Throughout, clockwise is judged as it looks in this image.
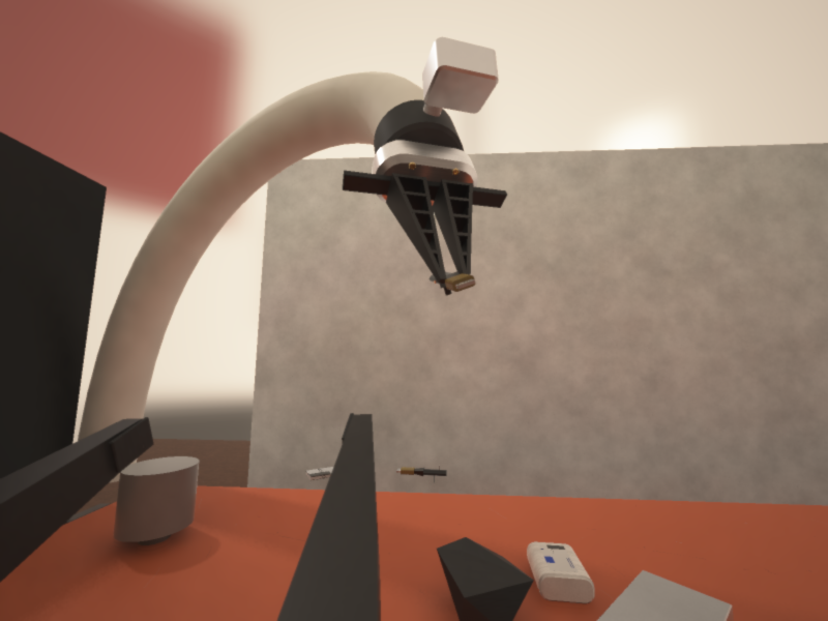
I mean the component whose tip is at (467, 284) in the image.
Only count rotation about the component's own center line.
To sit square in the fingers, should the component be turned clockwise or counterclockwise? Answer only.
Clockwise
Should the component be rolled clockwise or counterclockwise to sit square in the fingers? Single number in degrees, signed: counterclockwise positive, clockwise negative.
-21.5
